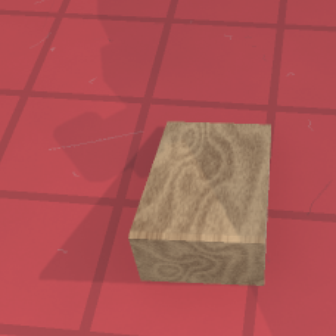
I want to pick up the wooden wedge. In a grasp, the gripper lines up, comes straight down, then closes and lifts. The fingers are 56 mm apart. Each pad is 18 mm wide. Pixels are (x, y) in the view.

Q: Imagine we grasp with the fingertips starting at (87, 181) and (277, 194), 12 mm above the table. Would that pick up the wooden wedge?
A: Yes.
